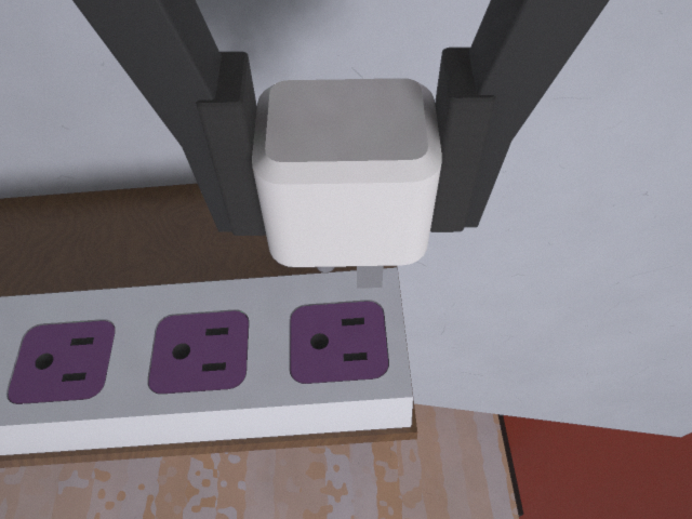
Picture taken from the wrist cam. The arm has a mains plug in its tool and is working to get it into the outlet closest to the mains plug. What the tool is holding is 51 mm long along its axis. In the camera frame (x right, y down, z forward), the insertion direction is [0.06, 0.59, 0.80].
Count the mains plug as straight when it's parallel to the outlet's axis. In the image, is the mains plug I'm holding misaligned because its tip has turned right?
No
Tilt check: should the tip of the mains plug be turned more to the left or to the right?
right
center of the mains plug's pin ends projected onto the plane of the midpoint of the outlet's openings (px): [356, 347]
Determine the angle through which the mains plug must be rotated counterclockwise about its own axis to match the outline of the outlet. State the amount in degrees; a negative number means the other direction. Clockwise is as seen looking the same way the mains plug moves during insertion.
2
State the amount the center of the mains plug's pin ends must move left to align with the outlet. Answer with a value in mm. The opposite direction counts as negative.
5.5
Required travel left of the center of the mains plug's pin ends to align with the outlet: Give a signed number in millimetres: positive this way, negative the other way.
5.5
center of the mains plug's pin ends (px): [348, 265]
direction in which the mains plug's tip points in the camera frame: [0.01, 0.55, 0.83]
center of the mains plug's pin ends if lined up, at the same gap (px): [326, 257]
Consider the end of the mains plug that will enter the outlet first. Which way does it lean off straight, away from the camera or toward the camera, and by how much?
Away from the camera, 3°
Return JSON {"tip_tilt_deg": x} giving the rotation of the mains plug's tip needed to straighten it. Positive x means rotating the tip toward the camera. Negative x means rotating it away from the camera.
{"tip_tilt_deg": 3}
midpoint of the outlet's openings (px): [337, 340]
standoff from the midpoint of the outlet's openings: 44.0 mm
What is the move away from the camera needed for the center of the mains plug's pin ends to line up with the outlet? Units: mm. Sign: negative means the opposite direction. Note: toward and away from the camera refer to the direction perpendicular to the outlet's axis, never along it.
3.3
